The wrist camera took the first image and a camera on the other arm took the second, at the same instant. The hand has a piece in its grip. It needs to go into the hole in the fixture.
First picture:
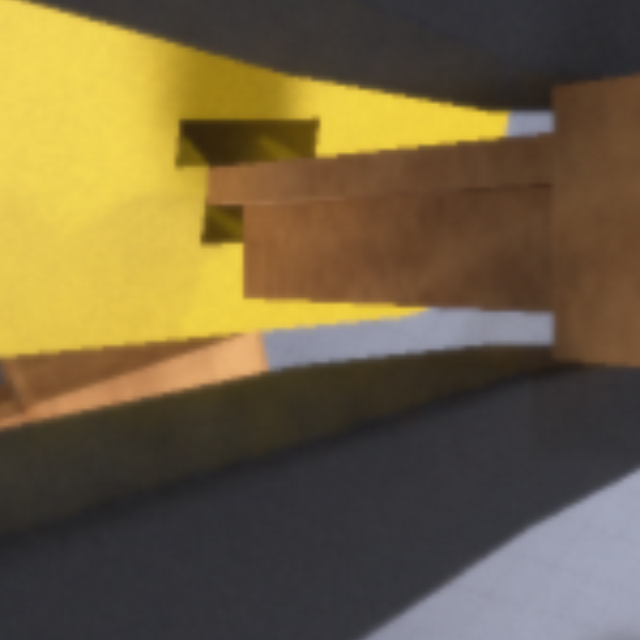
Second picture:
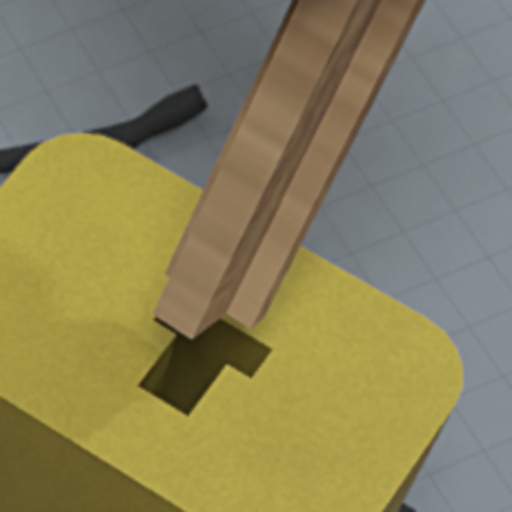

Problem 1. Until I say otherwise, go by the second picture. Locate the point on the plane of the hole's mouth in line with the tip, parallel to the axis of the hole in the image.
[183, 355]
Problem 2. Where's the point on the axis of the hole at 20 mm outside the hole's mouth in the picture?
[221, 265]
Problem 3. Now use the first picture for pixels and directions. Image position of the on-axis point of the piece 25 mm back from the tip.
[395, 231]
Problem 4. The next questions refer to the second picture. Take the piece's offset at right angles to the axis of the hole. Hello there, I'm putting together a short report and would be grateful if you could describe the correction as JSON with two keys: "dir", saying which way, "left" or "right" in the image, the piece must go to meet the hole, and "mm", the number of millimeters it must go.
{"dir": "right", "mm": 1.3}
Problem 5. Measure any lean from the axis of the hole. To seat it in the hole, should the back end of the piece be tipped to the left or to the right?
left
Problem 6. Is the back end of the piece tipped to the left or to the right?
right
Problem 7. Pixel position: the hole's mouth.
[193, 360]
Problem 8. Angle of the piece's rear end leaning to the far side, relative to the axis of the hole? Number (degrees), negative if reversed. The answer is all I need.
27
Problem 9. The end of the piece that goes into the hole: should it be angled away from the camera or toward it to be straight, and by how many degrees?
Away from the camera, 27°
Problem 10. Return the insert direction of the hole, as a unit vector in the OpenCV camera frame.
[0.01, 0.45, 0.89]
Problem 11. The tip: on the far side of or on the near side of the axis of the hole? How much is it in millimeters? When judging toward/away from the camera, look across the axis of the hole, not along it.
0.2 mm to the far side
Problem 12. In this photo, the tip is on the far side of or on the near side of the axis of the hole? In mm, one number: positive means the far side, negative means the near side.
0.2
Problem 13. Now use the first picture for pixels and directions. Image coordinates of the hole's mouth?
[243, 182]
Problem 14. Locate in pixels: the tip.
[271, 234]
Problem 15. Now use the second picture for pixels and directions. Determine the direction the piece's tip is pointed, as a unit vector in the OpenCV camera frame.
[-0.27, 0.73, 0.62]
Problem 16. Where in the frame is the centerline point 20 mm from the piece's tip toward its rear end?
[269, 158]
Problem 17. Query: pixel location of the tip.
[196, 308]
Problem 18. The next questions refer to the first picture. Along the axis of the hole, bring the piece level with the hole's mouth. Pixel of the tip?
[230, 184]
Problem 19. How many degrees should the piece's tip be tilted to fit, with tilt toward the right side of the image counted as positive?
18°
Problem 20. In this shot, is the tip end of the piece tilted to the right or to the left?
It's tilted to the left.
